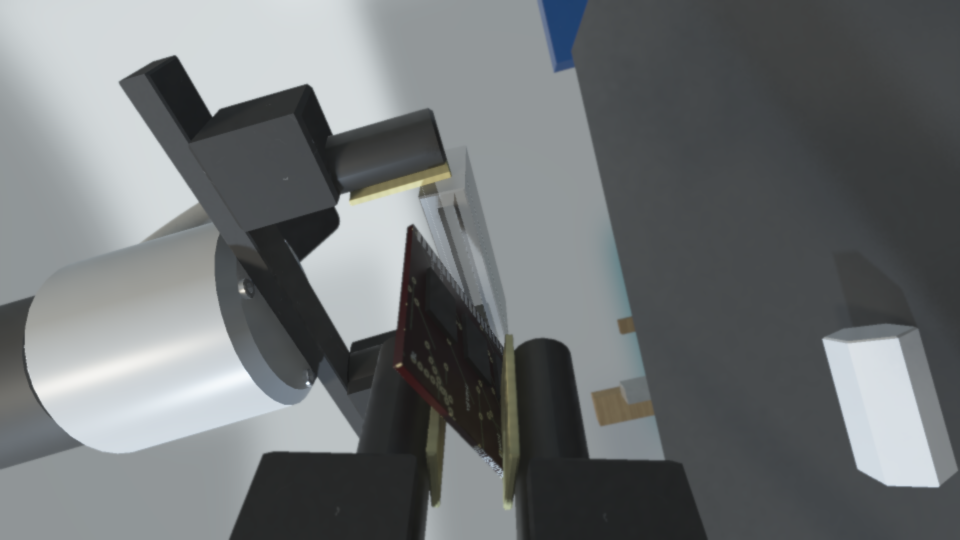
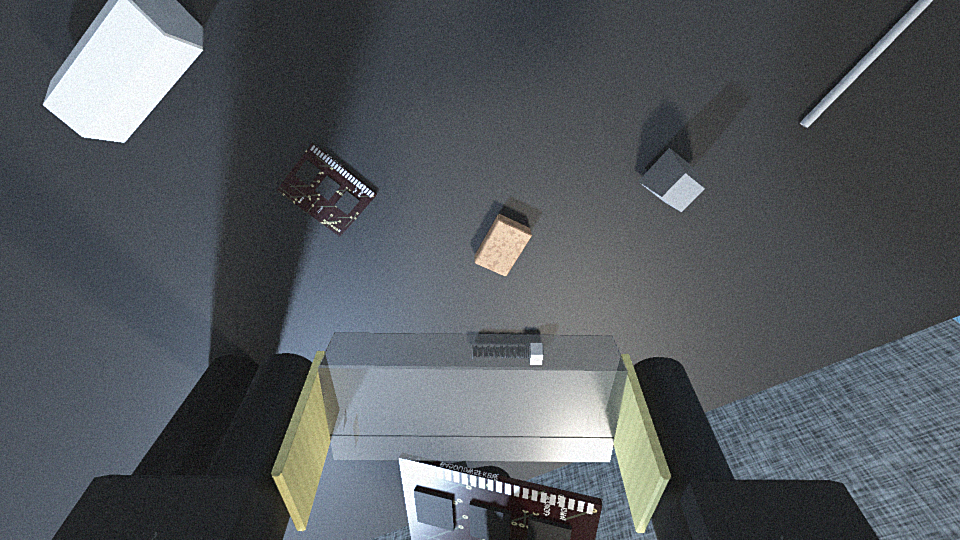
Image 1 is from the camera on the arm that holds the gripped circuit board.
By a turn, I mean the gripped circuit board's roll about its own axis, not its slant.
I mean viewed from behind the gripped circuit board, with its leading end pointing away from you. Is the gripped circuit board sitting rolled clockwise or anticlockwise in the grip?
Anticlockwise
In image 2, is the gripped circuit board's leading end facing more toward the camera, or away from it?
Toward
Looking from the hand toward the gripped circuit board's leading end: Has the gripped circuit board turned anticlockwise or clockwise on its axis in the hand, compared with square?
Anticlockwise
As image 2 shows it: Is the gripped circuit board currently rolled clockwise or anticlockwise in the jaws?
Clockwise
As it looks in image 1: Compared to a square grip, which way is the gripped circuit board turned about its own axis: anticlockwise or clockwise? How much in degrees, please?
Anticlockwise, 30°
